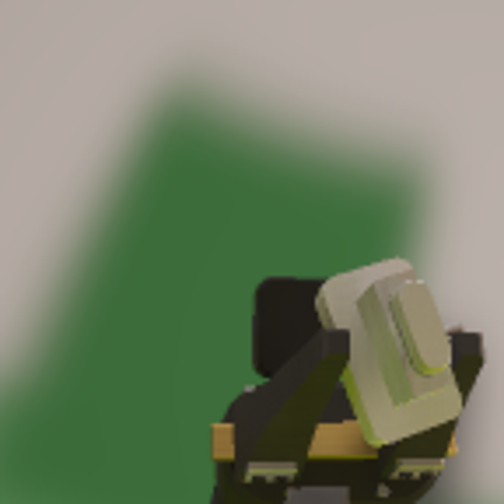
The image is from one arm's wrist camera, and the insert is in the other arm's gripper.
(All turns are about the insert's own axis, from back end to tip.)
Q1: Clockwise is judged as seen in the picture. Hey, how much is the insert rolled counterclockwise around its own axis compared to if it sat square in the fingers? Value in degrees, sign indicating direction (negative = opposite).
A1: 19

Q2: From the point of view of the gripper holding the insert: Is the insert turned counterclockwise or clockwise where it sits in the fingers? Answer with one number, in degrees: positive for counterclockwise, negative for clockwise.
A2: -19
